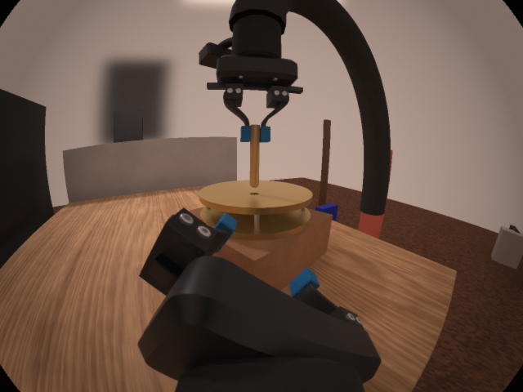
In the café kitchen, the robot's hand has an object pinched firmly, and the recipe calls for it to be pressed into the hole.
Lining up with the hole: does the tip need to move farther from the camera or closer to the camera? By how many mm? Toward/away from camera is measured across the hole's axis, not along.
Unclear from this view: somewhere between 13 mm closer and 6 mm farther. I'd look again from closer, or from another side.
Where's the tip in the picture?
(254, 187)
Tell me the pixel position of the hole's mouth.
(254, 193)
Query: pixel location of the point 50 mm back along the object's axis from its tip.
(254, 141)
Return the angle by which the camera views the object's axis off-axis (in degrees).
78°
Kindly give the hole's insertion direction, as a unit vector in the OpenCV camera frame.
[-0.02, 0.97, 0.26]
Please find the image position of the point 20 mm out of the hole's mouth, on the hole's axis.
(254, 175)
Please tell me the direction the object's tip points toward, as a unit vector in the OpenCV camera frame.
[-0.02, 0.97, 0.26]
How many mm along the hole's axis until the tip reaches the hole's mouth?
7 mm
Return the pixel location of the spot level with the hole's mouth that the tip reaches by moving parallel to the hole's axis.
(254, 193)
